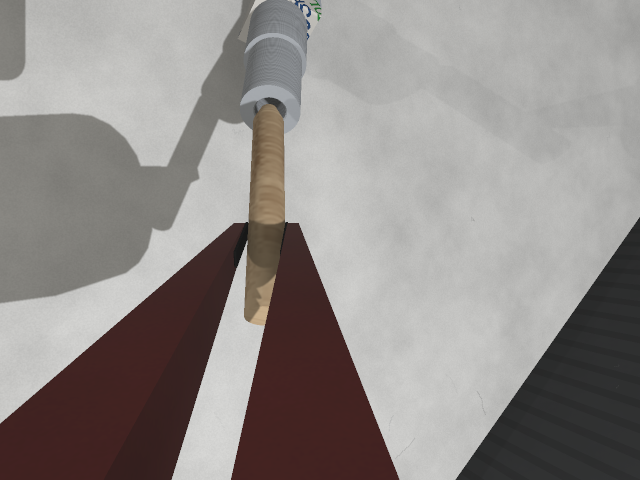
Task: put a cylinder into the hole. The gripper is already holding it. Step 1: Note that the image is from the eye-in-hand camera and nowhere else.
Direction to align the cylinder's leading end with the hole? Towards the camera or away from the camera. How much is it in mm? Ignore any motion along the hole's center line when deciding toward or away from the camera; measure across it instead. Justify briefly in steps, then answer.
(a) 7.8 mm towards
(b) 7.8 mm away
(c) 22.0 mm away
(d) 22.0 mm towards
Tip at (268, 110), hole at (270, 111)
Gap along the axis ≈ 10.2 mm
Pushed straight in, it lands at (270, 95)
Its miss has a component of 16.3 px towards the camera
Scale that way ≈ 2.08 px/mm
Offset = 16.3 / 2.08 = 7.8 mm
Final answer: b
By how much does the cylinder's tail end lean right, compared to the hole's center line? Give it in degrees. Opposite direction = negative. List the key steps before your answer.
Tip at (268, 110)
50 mm back along its center line: (267, 210)
If it were straight, that would be at (258, 205)
The difference has a component of 8.5 px right
At about 3.12 px/mm, that's 8.5 / 3.12 = 2.7 mm
Its tail end leans asin(2.7 / 50) = 3° that way, so its tip points left
Final answer: 3
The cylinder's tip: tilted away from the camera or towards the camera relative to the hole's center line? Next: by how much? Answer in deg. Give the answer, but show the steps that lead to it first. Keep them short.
If it were straight, the cylinder would be seen about 36° from end-on
It's seen about 39° from end-on
Its tail end leans 39 - 36 = 3° away from the camera, so its tip points towards the camera
Final answer: Towards, 3°
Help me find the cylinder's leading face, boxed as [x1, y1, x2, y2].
[260, 103, 277, 117]
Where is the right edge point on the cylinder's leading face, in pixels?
(277, 111)
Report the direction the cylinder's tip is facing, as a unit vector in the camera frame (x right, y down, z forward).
[-0.05, -0.81, 0.59]
